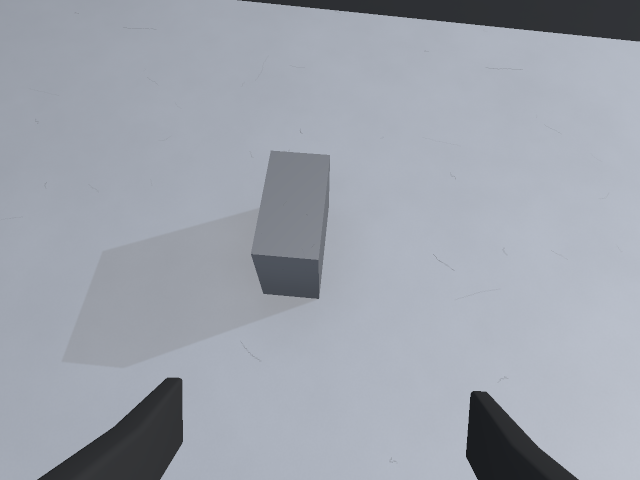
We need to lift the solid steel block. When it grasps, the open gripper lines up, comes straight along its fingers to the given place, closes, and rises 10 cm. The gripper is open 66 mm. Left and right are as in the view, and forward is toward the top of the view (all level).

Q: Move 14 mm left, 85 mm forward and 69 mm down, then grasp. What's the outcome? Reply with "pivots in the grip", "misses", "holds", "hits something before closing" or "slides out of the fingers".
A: holds

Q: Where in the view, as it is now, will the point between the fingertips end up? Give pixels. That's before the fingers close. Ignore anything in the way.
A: [291, 238]

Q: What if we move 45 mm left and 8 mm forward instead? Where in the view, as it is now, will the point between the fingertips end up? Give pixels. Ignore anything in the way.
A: [138, 382]

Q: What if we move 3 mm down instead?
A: [324, 419]

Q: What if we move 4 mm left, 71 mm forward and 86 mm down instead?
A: [314, 282]

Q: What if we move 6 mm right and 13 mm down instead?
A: [346, 424]

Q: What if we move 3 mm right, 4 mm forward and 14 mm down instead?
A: [336, 408]

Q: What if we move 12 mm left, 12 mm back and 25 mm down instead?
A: [280, 478]

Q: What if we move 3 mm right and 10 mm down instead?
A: [335, 423]
